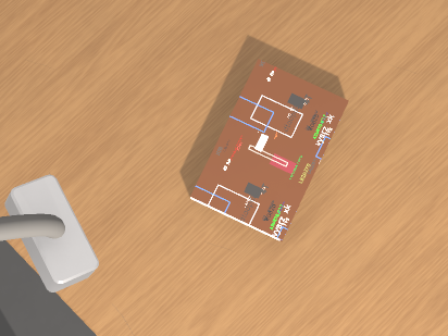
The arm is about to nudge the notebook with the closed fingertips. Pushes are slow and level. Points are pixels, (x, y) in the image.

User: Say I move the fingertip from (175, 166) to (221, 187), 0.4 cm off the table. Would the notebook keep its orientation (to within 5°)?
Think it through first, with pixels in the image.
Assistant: In the image, it goes mostly right.
The center of mass is at (269, 149).
The push's line passes below the center of mass.
Pushing right, below the center of mass, turns it counterclockwise.
Answer: No.
